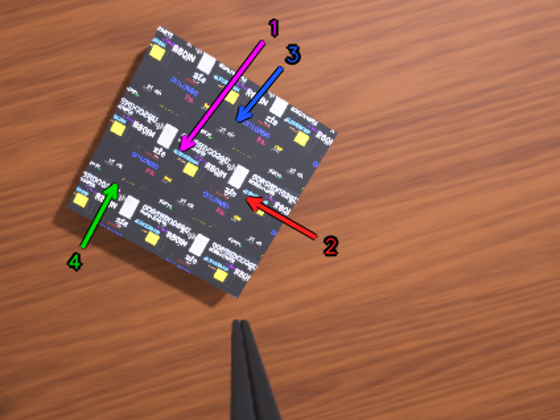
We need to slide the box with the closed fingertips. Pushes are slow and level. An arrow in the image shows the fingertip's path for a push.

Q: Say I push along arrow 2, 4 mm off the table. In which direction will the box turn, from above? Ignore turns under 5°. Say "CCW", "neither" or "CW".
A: neither
